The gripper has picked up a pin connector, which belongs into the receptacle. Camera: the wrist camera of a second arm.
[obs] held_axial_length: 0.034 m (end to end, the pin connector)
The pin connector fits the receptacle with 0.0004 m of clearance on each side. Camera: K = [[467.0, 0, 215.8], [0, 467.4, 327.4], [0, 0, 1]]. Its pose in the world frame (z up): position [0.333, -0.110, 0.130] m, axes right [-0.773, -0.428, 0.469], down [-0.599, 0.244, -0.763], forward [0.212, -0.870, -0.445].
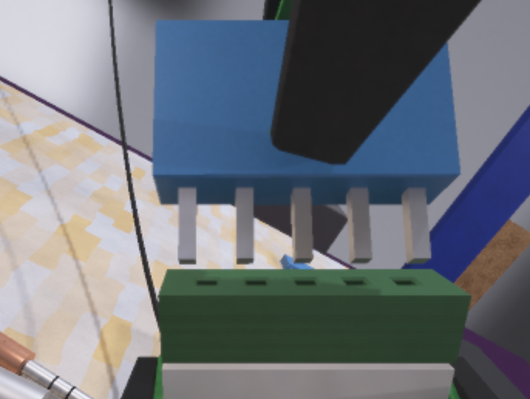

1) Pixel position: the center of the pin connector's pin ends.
[302, 261]
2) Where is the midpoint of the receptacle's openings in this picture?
[306, 281]
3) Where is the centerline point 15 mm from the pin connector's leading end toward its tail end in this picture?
[299, 161]
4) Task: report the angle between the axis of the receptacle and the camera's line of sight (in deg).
73°
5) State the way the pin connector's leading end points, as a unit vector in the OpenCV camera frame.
[0.00, 0.98, -0.18]
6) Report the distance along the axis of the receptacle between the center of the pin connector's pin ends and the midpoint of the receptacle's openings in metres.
0.006 m
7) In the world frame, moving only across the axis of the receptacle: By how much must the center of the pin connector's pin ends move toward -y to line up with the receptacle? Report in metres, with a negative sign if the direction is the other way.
0.009
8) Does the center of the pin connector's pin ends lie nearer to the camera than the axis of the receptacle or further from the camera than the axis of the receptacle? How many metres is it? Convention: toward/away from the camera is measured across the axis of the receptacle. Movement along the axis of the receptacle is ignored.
nearer, 0.009 m
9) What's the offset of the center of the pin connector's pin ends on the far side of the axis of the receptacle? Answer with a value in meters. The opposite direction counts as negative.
-0.009
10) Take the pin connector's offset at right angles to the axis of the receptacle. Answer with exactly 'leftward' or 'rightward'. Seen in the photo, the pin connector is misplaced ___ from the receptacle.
leftward
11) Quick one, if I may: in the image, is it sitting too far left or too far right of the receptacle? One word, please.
left
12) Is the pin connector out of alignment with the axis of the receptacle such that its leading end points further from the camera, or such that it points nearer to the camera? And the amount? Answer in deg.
nearer, 33°
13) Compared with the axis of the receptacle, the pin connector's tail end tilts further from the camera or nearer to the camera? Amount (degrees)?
further, 33°
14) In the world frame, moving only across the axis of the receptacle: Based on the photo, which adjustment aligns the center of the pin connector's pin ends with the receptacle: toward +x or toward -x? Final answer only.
+x
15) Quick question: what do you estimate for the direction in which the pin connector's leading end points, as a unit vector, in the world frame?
[-0.63, 0.39, -0.67]
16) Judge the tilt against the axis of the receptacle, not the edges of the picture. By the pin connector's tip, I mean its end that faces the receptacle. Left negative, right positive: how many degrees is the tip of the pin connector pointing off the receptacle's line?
6°
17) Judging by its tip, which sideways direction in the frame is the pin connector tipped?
Right
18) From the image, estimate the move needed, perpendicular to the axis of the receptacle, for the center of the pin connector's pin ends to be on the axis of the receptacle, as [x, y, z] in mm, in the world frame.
[2.0, -9.1, 0.2]
